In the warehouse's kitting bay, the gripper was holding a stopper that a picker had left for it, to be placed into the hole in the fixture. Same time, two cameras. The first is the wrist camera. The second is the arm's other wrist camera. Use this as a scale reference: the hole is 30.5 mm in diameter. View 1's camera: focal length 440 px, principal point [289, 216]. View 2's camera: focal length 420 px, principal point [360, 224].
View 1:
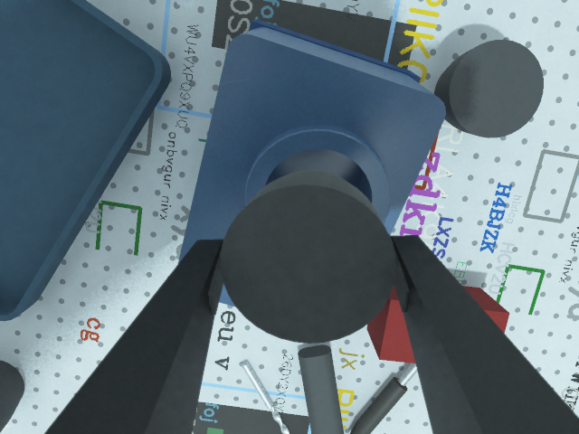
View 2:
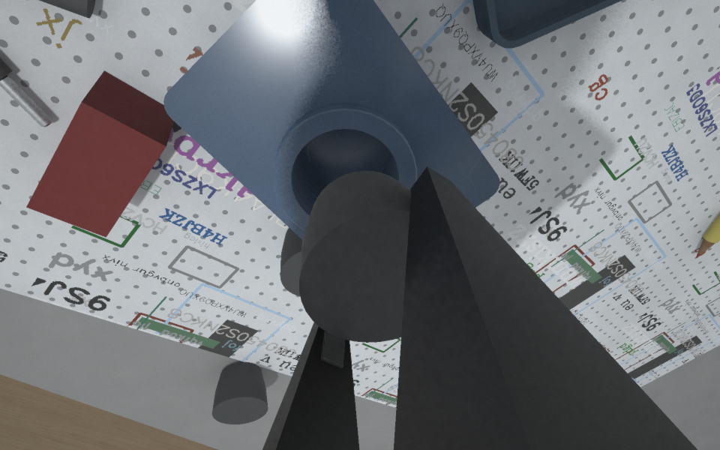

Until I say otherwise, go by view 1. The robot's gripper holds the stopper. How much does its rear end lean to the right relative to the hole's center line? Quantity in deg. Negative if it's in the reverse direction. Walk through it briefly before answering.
Leading end at [312, 221]
20 mm back along its center line: [308, 257]
If it were straight, that would be at [312, 266]
The difference has a component of 3.8 px to the left
At about 5.19 px/mm, that's 3.8 / 5.19 = 0.7 mm
Its rear end leans asin(0.7 / 20) = 2° that way, so its leading end points to the right
Answer: -2

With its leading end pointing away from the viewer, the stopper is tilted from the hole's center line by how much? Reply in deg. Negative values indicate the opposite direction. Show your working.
If it were straight, the stopper would be seen about 26° from end-on
It's seen about 21° from end-on
Its rear end leans 26 - 21 = 5° toward the viewer, so its leading end points away from the viewer
Answer: 5

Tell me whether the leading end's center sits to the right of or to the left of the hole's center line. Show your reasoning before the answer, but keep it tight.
Leading end at [312, 221], hole at [317, 201]
Gap along the axis ≈ 20.0 mm
Pushed straight in, it lands at [312, 189]
Its miss has a component of 4.8 px to the left
Scale that way ≈ 3.61 px/mm
Offset = 4.8 / 3.61 = 1.3 mm
Answer: left

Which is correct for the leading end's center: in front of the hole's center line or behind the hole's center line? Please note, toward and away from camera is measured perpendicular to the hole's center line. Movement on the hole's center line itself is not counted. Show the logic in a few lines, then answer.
View 1: leading end at [312, 221], hole at [317, 201]
View 2: leading end at [362, 218], hole at [345, 181]
Let g be the gap along the axis, d the offset away from view 1's camera, and s the offset to the right in view 1
s ≈ -1.3 mm
In view 1 it looks 4.6 mm out along the axis: 0.4 g + 0.92 d + 0.01 s = 4.6
In view 2 it looks 9.0 mm out along the axis: 0.41 g - 0.49 d + 0.77 s = 9.0
Solving: g = 20.0 mm, d = -3.7 mm
Answer: in front
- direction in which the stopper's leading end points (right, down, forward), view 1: [0.09, -0.34, 0.94]
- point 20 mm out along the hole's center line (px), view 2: [346, 215]
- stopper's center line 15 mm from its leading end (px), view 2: [373, 253]
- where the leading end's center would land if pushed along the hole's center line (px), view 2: [359, 183]

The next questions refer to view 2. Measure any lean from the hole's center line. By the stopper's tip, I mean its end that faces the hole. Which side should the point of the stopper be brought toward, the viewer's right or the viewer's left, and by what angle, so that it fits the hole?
The viewer's right, 6°

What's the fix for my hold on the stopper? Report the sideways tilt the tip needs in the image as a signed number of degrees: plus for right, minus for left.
6°
